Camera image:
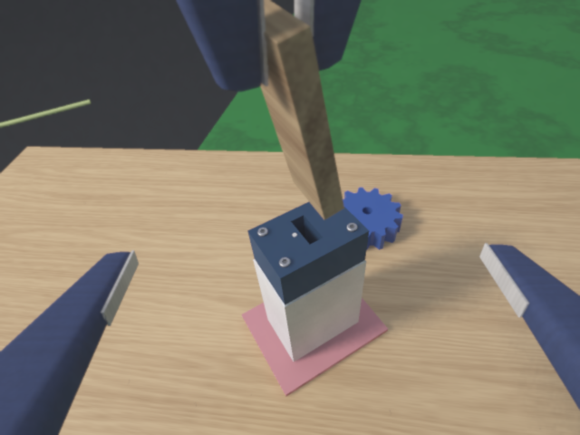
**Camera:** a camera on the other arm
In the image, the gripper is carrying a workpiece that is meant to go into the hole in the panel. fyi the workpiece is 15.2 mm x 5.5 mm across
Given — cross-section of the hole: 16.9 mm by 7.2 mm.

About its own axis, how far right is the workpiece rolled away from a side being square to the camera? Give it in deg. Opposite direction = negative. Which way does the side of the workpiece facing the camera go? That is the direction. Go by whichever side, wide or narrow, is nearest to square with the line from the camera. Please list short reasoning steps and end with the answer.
Across its bottom, its midline runs from [308, 200] to [327, 189]
Square to the camera, that would run from [306, 198] to [328, 192]
So it's rolled about 20° right
=> 20
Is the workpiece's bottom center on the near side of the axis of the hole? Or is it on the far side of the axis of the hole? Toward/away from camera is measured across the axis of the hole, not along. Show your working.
Bottom at [317, 195], hole at [306, 229]
Gap along the axis ≈ 66.5 mm
Pushed straight in, it lands at [320, 321]
Its miss has a component of 92.1 px to the near side
Scale that way ≈ 1.98 px/mm
Offset = 92.1 / 1.98 = 46.5 mm
=> Near side
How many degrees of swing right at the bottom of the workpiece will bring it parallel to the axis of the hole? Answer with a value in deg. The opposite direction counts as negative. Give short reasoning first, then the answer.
Bottom at [317, 195]
30 mm back along its center line: [289, 91]
If it were straight, that would be at [315, 78]
The difference has a component of 25.9 px left
At about 5.48 px/mm, that's 25.9 / 5.48 = 4.7 mm
Its back end leans asin(4.7 / 30) = 9° that way, so its bottom points right
=> -9
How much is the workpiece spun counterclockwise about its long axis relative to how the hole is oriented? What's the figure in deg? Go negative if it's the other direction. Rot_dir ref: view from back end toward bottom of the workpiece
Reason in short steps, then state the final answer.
Across its bottom, its midline runs from [308, 200] to [327, 189]
Matched to the hole, that would run from [308, 201] to [327, 189]
So it's rolled about 2° clockwise
=> -2
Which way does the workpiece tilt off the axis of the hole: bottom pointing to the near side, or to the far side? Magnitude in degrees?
6 deg to the far side
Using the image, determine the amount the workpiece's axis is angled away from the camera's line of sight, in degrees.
40
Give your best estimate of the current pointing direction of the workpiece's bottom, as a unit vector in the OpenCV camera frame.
[0.23, 0.57, 0.79]
